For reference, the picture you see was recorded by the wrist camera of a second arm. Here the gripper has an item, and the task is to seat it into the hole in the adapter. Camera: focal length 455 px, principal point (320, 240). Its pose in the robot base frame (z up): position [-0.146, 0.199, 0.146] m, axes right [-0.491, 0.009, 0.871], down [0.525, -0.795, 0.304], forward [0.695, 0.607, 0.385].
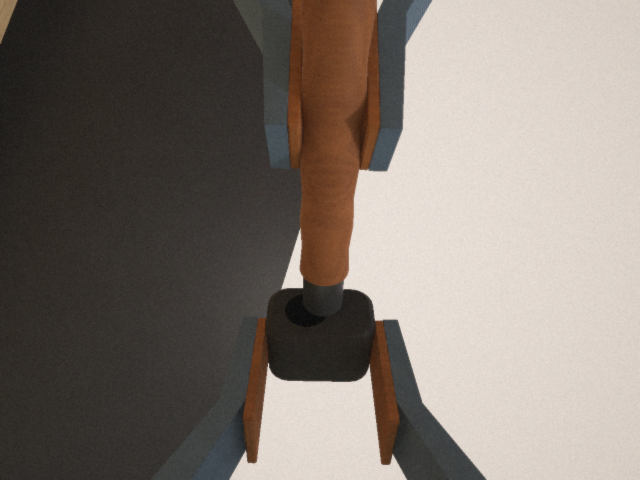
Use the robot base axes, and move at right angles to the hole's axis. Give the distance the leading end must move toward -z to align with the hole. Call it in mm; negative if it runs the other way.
4.4
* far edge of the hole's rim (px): (307, 293)
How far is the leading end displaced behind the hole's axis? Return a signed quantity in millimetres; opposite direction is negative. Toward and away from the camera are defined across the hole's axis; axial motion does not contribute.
3.1
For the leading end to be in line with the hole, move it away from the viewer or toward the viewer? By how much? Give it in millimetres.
toward, 3.1 mm
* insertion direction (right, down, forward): [-0.03, 0.76, 0.65]
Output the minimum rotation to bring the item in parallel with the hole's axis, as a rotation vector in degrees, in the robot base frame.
[0, 0, 0]
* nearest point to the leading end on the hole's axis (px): (306, 309)
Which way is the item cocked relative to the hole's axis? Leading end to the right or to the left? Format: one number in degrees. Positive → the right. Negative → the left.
0
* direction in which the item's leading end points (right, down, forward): [-0.03, 0.76, 0.65]
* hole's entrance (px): (306, 309)
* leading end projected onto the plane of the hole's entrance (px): (322, 302)
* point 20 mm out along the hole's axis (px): (307, 260)
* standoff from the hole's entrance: 0.2 mm
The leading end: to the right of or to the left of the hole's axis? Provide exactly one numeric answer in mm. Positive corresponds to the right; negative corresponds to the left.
4.6
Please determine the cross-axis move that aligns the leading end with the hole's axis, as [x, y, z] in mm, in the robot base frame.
[1.6, -3.0, -4.4]
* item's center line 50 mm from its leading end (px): (330, 156)
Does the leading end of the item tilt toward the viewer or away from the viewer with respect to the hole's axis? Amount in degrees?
0 degrees
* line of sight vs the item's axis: 41 degrees
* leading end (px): (322, 302)
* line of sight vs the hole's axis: 40 degrees
